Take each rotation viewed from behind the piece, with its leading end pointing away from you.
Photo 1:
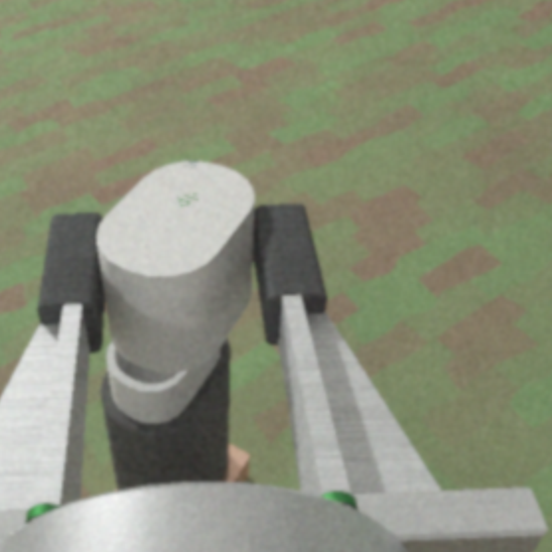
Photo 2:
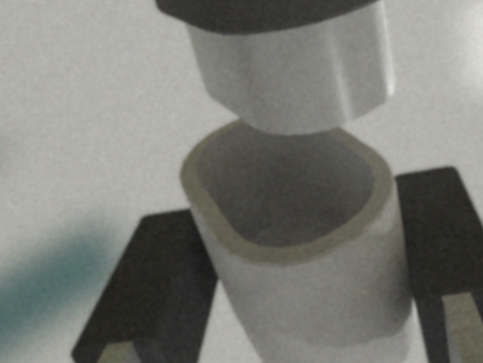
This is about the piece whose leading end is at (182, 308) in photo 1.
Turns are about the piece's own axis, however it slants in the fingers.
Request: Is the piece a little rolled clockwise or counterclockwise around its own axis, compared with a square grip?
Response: Clockwise
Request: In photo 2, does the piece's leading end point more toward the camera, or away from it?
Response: Toward
